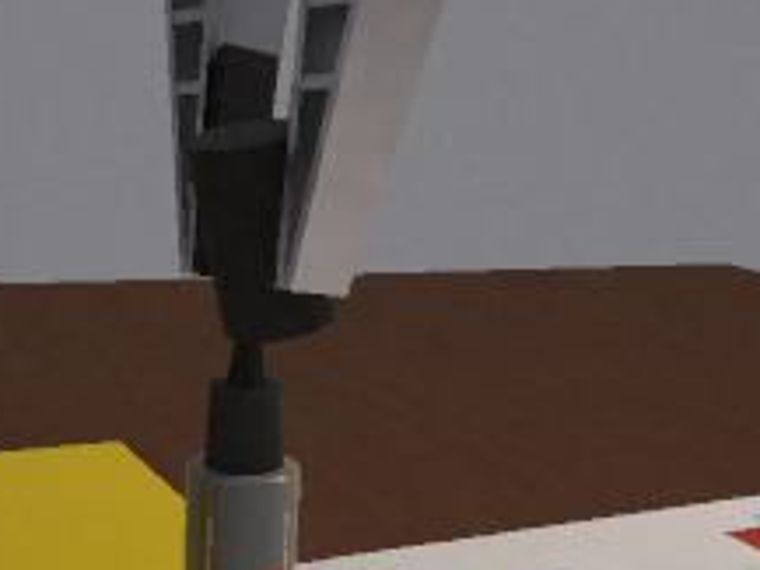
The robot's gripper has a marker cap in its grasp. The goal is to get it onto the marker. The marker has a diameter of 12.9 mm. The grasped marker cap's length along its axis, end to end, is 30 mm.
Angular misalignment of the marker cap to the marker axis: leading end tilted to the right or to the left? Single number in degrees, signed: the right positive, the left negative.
12
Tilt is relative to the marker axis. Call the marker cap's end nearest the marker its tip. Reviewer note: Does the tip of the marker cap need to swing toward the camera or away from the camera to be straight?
The tip needs to swing 8° toward the camera.
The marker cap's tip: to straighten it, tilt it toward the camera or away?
Toward, by 8°.
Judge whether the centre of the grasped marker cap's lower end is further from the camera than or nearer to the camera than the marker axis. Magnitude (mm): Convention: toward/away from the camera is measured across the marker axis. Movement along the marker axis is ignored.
Hard to tell from this view: somewhere between 12.0 mm nearer and 1.0 mm nearer. I'd look again from closer, or from another side.
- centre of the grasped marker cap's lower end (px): (280, 321)
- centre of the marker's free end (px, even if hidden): (248, 330)
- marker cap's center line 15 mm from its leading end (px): (263, 229)
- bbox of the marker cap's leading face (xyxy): [223, 300, 338, 344]
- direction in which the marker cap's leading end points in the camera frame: [0.14, 0.90, 0.41]
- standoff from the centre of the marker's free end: 2.4 mm
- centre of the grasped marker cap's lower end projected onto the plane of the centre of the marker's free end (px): (280, 336)
